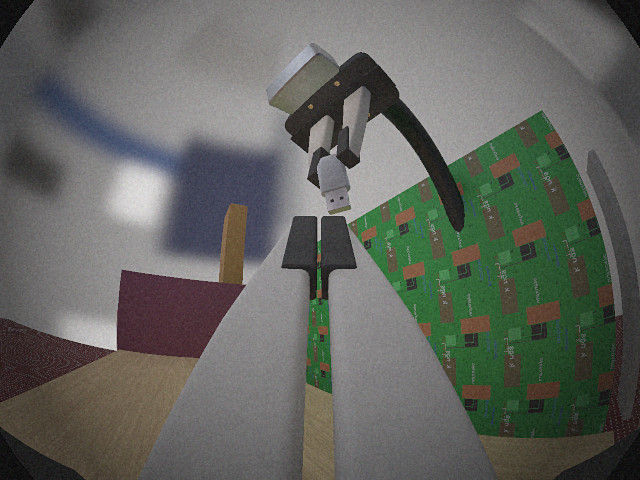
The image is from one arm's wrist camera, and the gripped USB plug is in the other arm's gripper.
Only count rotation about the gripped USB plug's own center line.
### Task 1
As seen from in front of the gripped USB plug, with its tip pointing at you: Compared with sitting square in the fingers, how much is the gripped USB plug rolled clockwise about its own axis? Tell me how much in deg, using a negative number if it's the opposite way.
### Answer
+27
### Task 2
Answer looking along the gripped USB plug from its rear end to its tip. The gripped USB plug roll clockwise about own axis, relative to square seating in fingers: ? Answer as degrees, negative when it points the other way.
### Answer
-27
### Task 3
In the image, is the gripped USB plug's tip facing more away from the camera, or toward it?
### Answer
Toward
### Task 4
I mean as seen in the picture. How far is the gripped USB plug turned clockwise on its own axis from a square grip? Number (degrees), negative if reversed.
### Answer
+27
